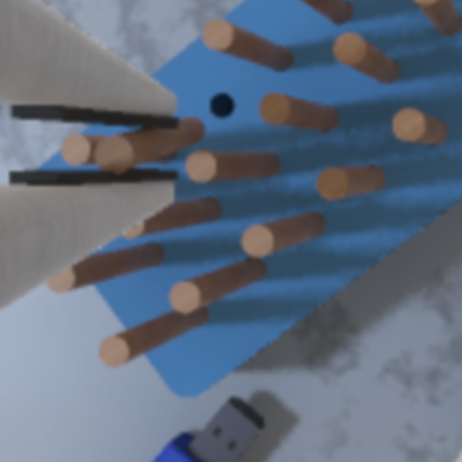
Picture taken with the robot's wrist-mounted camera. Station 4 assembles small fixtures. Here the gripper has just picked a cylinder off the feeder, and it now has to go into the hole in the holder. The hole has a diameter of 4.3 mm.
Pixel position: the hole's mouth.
(222, 105)

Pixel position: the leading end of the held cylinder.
(191, 130)

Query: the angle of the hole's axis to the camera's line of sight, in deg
12°

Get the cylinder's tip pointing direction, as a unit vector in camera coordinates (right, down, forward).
[0.14, -0.07, 0.99]

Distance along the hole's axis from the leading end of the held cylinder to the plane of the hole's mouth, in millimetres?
Hard to tell when looking along the axis: roughly 13 to 38 mm. A look from the side would help.

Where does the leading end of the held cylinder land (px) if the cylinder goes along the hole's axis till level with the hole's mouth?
(224, 132)

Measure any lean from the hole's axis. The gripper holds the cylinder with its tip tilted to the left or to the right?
The tip is tilted to the left.

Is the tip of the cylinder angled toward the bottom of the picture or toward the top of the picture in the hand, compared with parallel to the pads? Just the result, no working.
up

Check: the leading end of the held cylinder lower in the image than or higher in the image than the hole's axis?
lower

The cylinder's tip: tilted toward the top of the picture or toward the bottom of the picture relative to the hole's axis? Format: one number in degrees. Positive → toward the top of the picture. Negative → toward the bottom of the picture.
3

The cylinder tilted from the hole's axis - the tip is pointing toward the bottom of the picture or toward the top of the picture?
up
